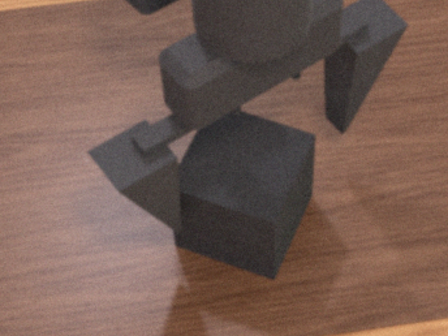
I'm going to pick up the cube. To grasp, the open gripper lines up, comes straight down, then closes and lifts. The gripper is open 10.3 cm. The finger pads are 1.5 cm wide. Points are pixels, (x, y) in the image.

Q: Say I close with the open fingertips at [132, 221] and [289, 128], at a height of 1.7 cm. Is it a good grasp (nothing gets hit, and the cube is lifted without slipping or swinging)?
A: No
